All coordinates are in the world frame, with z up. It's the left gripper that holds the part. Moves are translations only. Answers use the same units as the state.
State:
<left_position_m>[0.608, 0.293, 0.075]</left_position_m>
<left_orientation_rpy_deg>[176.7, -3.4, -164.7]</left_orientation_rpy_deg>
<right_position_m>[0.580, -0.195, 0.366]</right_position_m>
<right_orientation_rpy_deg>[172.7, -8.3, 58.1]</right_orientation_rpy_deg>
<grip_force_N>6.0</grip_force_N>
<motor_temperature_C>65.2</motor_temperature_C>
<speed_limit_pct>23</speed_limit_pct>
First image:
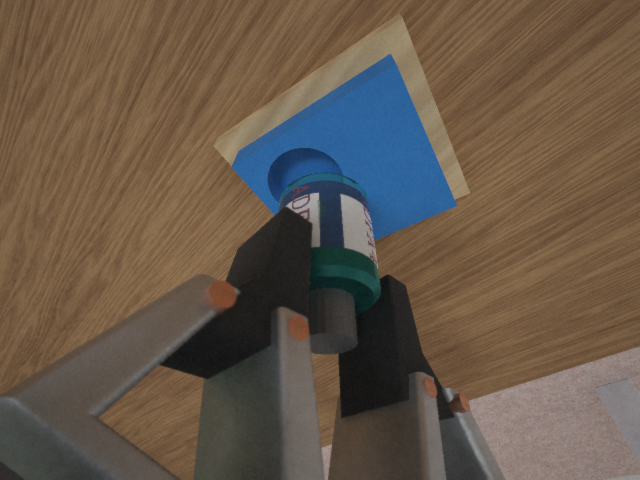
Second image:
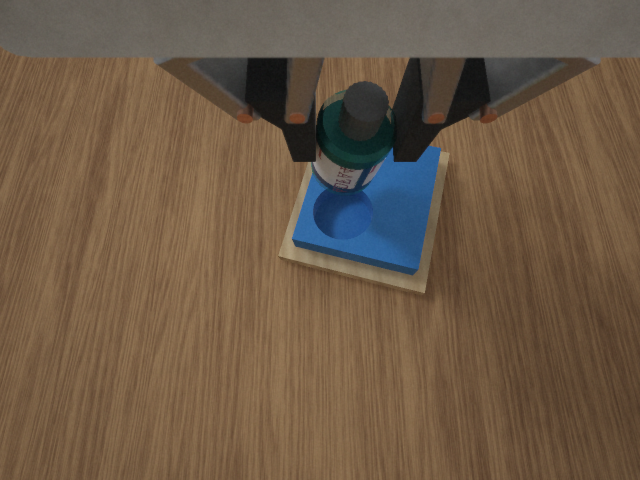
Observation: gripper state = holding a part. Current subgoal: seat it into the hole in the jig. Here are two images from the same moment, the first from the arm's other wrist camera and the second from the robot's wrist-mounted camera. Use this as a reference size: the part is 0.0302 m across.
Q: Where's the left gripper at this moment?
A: [0.608, 0.293, 0.075]
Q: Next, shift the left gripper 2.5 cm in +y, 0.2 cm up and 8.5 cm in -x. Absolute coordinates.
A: [0.523, 0.318, 0.077]
